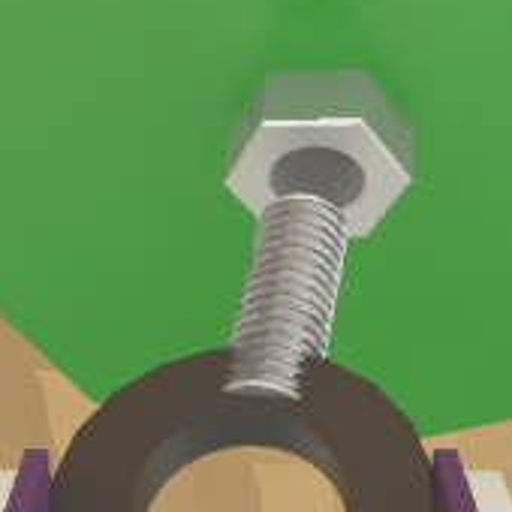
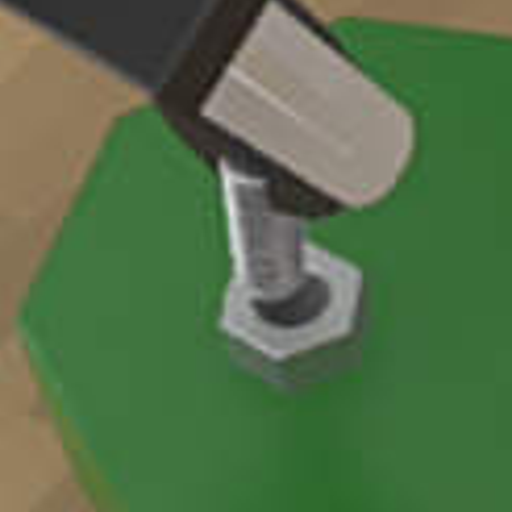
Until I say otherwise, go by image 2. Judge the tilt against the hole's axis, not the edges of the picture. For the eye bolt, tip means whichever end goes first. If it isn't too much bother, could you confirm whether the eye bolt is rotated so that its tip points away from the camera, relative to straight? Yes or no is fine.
Yes

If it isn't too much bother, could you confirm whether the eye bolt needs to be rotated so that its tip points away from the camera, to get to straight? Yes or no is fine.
No

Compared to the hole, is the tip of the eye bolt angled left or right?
Left.

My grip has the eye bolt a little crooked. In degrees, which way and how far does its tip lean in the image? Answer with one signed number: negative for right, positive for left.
4°

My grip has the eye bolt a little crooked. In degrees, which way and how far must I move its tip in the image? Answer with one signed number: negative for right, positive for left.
-4°

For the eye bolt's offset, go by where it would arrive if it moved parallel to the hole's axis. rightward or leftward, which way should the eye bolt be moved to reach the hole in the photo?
rightward

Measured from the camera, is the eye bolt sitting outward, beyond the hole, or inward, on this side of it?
Inward
